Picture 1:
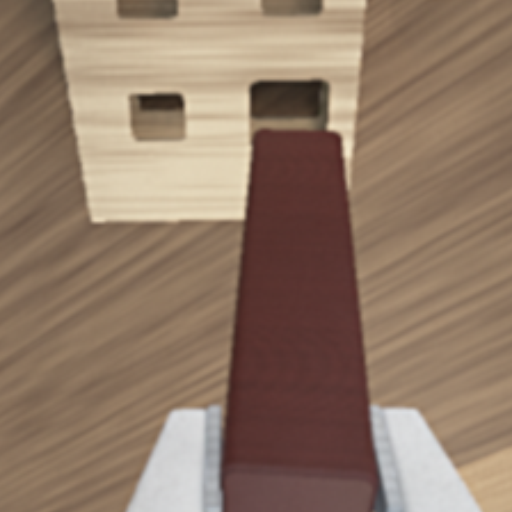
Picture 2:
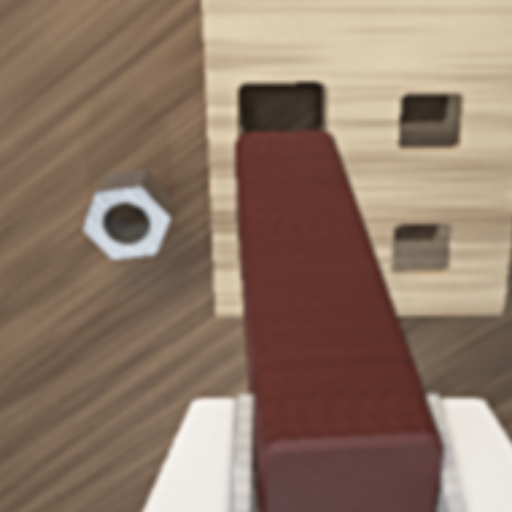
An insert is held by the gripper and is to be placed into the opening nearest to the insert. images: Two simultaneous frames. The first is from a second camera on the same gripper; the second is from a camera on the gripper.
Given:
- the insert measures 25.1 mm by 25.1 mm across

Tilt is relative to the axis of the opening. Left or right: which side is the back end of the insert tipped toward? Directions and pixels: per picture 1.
Left
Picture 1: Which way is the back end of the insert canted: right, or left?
It's canted left.
